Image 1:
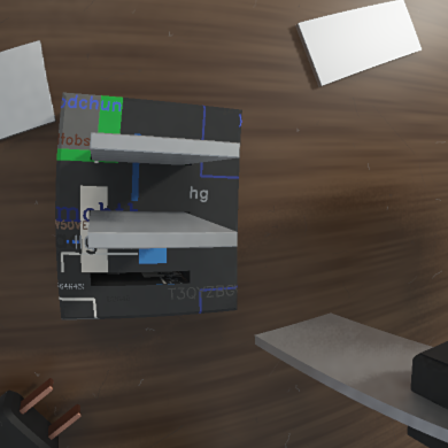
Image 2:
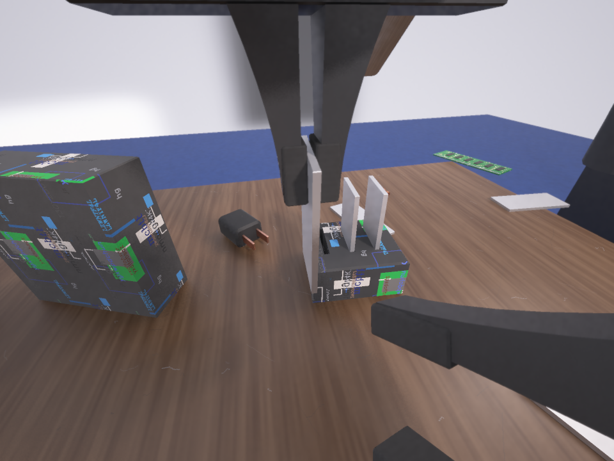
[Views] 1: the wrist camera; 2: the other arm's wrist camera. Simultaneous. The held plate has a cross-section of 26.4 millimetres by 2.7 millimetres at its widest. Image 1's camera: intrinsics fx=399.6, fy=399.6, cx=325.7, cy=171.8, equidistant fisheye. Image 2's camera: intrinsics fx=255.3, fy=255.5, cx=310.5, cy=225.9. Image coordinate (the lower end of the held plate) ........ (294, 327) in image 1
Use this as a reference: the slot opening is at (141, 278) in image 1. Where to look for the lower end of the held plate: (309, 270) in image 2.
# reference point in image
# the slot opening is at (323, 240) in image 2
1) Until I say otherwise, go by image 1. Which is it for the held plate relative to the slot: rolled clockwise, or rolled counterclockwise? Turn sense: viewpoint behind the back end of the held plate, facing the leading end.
counterclockwise

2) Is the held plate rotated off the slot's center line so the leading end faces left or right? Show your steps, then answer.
Leading end at (294, 327)
30 mm back along its center line: (376, 363)
If it were straight, that would be at (361, 368)
The difference has a component of 16.8 px right
At about 3.72 px/mm, that's 16.8 / 3.72 = 4.5 mm
Its back end leans asin(4.5 / 30) = 9° that way, so its leading end points left
Answer: left

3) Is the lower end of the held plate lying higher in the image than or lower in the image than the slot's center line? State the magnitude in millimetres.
15.2 mm lower

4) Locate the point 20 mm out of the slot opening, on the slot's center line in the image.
(152, 300)

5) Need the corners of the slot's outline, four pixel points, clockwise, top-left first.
(90, 272), (190, 270), (190, 283), (90, 286)

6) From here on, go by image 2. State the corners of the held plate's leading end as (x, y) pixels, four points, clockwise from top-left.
(302, 251), (307, 251), (317, 293), (311, 294)

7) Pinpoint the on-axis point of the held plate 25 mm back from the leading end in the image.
(309, 234)

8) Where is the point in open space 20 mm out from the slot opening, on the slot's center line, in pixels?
(323, 214)

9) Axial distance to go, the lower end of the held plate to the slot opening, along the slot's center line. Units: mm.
12.4 mm

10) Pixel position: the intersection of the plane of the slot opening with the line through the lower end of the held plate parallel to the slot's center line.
(309, 288)

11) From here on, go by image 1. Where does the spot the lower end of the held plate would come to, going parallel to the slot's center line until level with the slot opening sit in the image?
(275, 314)
